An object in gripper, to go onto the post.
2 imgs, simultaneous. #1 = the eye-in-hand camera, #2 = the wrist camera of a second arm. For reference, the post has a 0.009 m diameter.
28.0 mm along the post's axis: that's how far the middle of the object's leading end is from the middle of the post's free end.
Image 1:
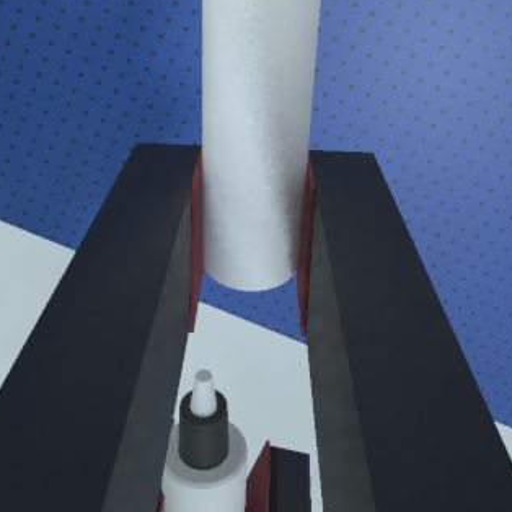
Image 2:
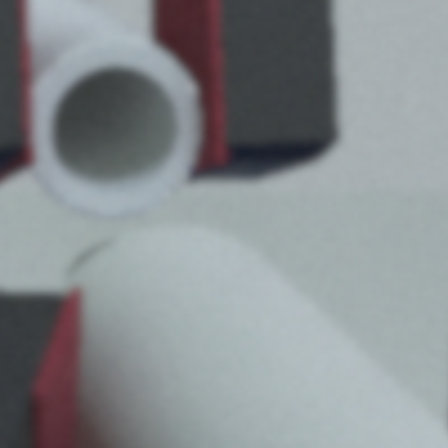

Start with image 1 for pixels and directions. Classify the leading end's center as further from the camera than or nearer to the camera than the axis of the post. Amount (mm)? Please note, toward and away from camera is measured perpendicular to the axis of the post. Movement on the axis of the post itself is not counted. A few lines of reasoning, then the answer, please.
Image 1: leading end at x=250, y=259, post at x=203, y=375
Image 2: leading end at x=115, y=129, post at x=99, y=271
Let g be the gap along the axis, d the offset away from image 1's camera, and s the offset to the right in image 1
s ≈ 6.8 mm
In image 1 it looks 15.9 mm out along the axis: 0.67 g + 0.75 d - 0.03 s = 15.9
In image 2 it looks 7.6 mm out along the axis: 0.33 g - 0.72 d - 0.61 s = 7.6
Solving: g = 28.0 mm, d = -3.5 mm
=> Nearer, 3.5 mm

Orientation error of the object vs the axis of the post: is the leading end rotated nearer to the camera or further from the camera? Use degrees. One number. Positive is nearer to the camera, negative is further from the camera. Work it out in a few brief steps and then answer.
Leading end at x=250, y=259
30 mm back along its center line: x=258, y=71
If it were straight, that would be at x=258, y=71
The difference has a component of 0.0 px nearer to the camera
At about 3.87 px/mm, that's 0.0 / 3.87 = 0.0 mm
Its tail end leans asin(0.0 / 30) = 0° that way
=> 0

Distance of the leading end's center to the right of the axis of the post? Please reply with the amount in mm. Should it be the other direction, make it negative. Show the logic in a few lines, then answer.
Leading end at x=250, y=259, post at x=203, y=375
Gap along the axis ≈ 28.0 mm
Pushed straight on, it lands at x=245, y=392
Its miss has a component of 41.8 px to the right
Scale that way ≈ 6.17 px/mm
Offset = 41.8 / 6.17 = 6.8 mm
=> +6.8

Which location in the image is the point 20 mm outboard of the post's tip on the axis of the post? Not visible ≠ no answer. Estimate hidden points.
x=203, y=284

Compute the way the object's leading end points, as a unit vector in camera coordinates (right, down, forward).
[-0.05, 0.82, 0.57]

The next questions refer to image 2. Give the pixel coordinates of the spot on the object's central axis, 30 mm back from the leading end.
x=42, y=60

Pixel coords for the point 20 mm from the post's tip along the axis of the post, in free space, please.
x=42, y=199

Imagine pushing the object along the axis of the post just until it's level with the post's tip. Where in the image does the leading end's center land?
x=207, y=218
